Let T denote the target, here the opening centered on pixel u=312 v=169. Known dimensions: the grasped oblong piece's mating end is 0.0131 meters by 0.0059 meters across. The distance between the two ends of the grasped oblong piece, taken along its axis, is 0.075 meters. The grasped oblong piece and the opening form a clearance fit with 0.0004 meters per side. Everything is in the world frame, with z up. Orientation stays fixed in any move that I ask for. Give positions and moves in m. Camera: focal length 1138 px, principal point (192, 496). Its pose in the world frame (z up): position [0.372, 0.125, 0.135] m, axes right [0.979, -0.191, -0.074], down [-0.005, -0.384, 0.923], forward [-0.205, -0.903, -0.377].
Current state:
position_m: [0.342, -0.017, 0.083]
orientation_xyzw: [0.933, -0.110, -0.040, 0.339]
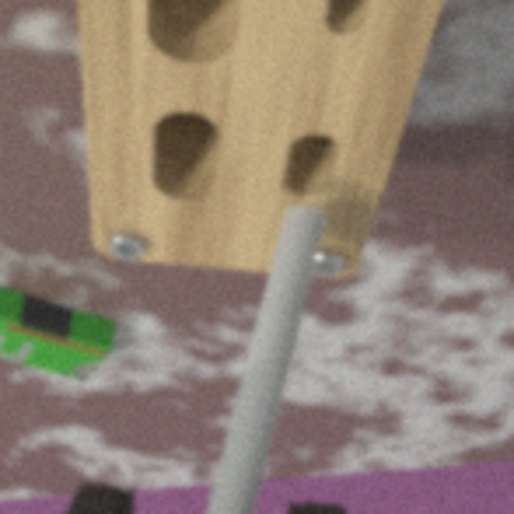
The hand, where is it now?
[0.342, -0.017, 0.083]
